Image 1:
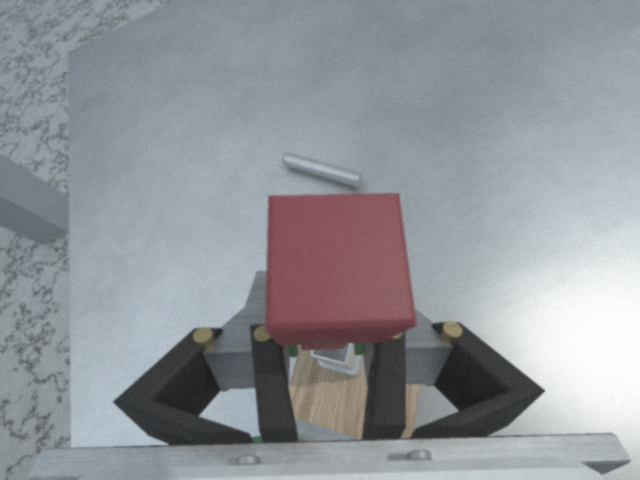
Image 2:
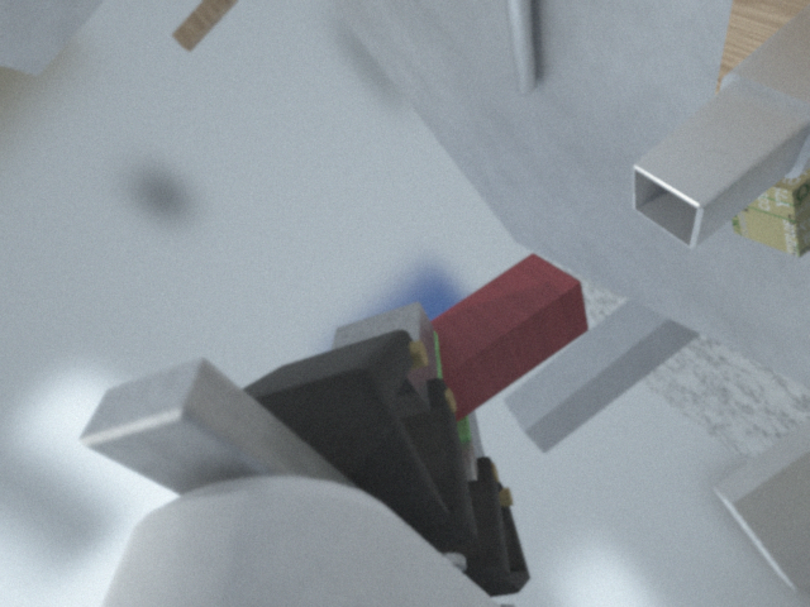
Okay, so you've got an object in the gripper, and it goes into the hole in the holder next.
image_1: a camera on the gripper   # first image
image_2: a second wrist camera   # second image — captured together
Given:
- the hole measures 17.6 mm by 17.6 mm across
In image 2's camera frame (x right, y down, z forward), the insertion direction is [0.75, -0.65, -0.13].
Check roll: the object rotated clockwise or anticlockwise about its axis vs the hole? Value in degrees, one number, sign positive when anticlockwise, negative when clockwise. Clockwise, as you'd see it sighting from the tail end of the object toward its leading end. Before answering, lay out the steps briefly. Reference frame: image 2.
Across its leading end, its midline runs from (541, 276) to (585, 305)
Matched to the hole, that would run from (540, 270) to (585, 310)
So it's rolled about 17° anticlockwise
So: 17
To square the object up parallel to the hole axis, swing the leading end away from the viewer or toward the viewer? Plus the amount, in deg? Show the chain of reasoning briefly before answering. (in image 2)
If it were straight, the object would be seen about 81° from end-on
It's seen about 67° from end-on
Its tail end leans 81 - 67 = 14° toward the viewer, so its leading end points away from the viewer
So: toward, 14°
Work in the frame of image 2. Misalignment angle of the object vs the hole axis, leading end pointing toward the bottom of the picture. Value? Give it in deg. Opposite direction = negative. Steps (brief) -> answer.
Leading end at (562, 290)
30 mm back along its center line: (467, 355)
If it were straight, that would be at (472, 363)
The difference has a component of 9.8 px toward the top of the picture
At about 3.91 px/mm, that's 9.8 / 3.91 = 2.5 mm
Its tail end leans asin(2.5 / 30) = 5° that way, so its leading end points toward the bottom of the picture
So: 5
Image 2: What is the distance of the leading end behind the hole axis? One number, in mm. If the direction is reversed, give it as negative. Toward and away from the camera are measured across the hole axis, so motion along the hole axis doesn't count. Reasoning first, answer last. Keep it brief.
Image 2: leading end at (562, 290), hole at (662, 208)
Image 1: leading end at (321, 329), hole at (332, 341)
Let g be the gap along the axis, d the offset away from image 2's camera, and s the offset downward in image 2
s ≈ -0.4 mm
In image 2 it looks 28.5 mm out along the axis: 0.92 g + 0.4 d = 28.5
In image 1 it looks 7.0 mm out along the axis: 0.25 g + 0.96 d - 0.1 s = 7.0
Solving: g = 31.4 mm, d = -0.9 mm
So: -0.9
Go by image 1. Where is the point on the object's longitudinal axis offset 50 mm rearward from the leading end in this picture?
(325, 308)
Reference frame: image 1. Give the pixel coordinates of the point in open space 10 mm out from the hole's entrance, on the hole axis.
(328, 337)
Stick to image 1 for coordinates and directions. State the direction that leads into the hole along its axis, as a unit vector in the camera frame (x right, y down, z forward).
[0.22, 0.42, 0.88]
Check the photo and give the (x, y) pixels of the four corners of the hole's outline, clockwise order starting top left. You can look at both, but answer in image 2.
(634, 169), (697, 208), (689, 246), (635, 209)
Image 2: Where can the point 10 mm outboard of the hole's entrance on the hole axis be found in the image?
(630, 235)
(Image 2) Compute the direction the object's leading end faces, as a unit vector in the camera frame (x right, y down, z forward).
[0.83, -0.55, 0.09]
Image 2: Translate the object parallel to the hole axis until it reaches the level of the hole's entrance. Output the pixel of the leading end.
(662, 207)
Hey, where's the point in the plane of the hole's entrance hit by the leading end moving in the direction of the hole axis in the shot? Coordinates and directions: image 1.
(334, 341)
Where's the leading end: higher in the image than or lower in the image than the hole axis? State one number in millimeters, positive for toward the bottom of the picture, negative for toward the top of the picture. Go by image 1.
0.2
